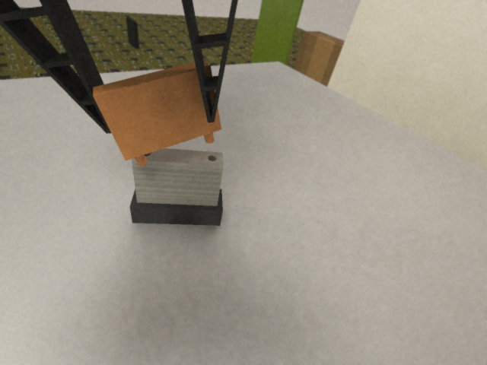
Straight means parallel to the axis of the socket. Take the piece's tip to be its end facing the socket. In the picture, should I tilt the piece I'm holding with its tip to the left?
Yes
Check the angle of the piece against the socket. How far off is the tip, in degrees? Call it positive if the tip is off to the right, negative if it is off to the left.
+15°
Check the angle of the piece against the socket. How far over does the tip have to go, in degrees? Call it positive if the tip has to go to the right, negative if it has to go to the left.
-15°
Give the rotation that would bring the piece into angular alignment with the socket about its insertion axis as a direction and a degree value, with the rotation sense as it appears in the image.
clockwise 19 deg
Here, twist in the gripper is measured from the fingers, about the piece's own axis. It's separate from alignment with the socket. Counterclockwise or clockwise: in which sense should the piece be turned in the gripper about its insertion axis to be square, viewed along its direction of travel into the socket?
Clockwise
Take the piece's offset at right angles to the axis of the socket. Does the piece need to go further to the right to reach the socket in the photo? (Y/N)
Y
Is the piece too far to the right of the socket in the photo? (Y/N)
N
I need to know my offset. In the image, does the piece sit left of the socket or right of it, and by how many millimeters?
Left of it, 1.2 mm
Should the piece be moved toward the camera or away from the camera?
away from the camera
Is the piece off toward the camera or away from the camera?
toward the camera
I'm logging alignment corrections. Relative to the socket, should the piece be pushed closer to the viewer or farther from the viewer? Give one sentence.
It should be pushed farther from the viewer.
